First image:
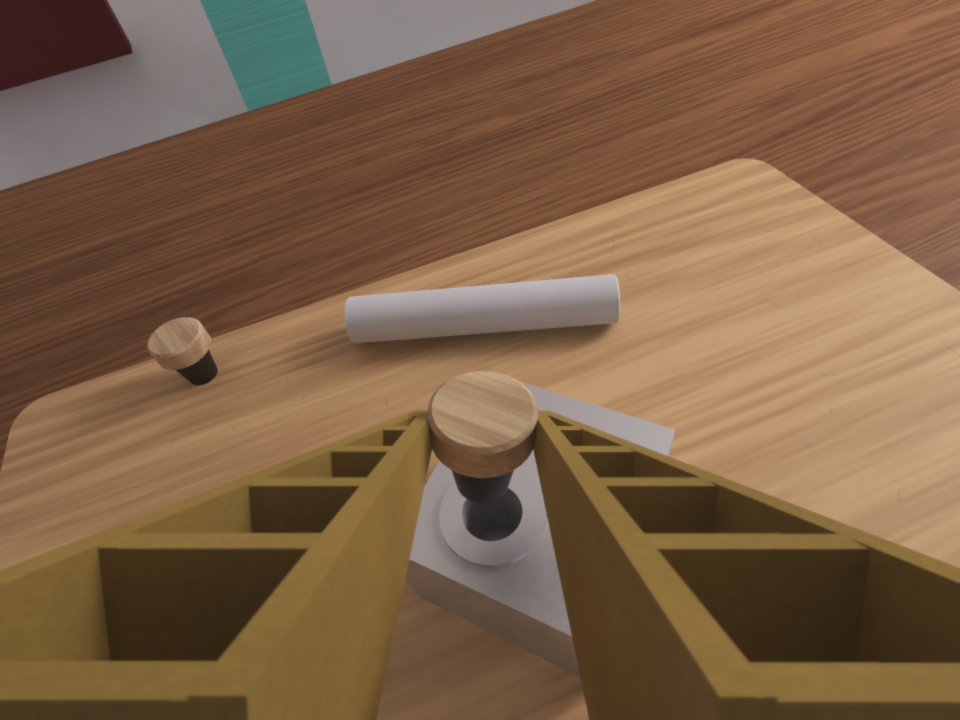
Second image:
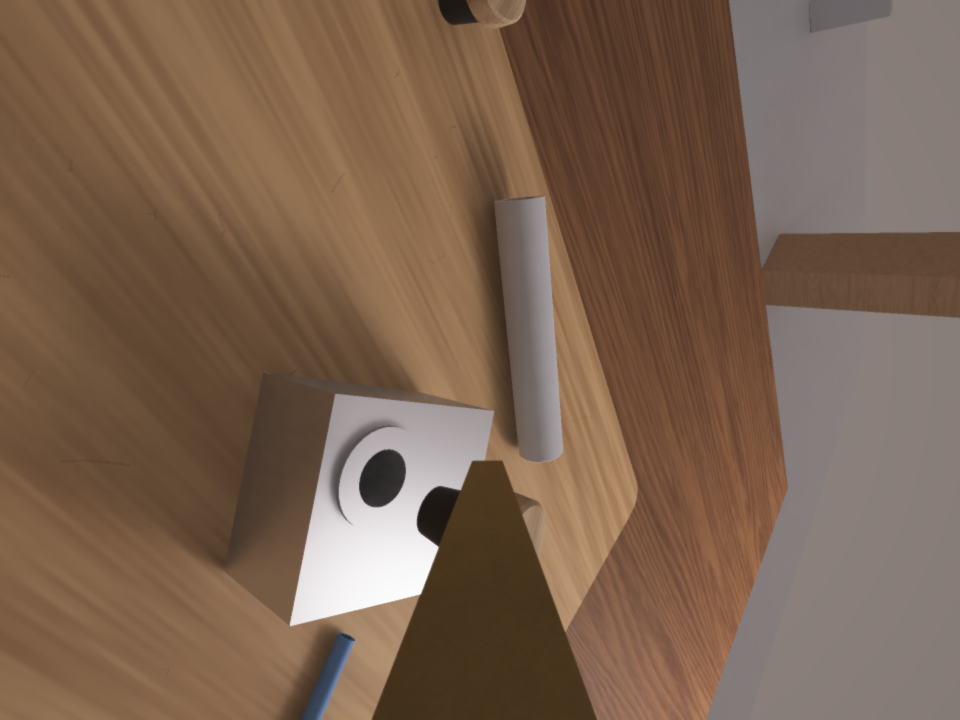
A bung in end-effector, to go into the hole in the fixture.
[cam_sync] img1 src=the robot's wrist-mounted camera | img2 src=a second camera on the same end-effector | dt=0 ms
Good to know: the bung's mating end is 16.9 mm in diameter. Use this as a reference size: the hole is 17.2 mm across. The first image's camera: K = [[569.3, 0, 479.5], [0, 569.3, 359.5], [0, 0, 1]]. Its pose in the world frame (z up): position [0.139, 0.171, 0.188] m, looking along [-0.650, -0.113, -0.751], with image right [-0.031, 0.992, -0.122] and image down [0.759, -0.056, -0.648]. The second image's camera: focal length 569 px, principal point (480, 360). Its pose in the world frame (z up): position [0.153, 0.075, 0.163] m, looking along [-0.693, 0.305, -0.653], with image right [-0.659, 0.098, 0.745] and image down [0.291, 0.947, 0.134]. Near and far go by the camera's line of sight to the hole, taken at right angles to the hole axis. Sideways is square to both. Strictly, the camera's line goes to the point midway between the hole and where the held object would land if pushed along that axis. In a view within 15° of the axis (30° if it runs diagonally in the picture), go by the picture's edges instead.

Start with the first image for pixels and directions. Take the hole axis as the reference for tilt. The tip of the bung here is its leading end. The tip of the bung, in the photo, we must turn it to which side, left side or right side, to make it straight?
right
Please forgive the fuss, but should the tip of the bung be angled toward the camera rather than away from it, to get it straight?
No
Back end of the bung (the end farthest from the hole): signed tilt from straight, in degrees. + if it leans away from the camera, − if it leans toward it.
5°
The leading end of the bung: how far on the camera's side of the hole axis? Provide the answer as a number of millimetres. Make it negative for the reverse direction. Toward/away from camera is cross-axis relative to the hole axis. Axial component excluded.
3.3
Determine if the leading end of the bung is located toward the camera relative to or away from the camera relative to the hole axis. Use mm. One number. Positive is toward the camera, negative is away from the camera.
3.3
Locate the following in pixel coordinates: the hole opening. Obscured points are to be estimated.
(492, 511)
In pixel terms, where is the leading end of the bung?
(482, 480)
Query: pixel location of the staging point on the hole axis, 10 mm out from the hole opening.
(488, 495)
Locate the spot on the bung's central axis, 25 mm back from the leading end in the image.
(482, 412)
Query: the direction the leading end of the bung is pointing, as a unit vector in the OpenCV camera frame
[0.00, 0.73, 0.68]
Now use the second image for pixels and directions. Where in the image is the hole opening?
(383, 478)
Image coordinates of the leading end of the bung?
(433, 510)
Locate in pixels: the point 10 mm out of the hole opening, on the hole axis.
(406, 488)
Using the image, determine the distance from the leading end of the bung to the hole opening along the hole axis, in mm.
24.2 mm
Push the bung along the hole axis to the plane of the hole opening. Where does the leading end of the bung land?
(374, 484)
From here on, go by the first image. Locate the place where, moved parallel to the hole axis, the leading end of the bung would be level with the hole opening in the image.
(492, 523)
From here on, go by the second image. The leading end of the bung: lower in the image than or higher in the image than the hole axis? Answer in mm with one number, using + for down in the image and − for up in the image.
2.5
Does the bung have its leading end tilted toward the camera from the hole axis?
yes
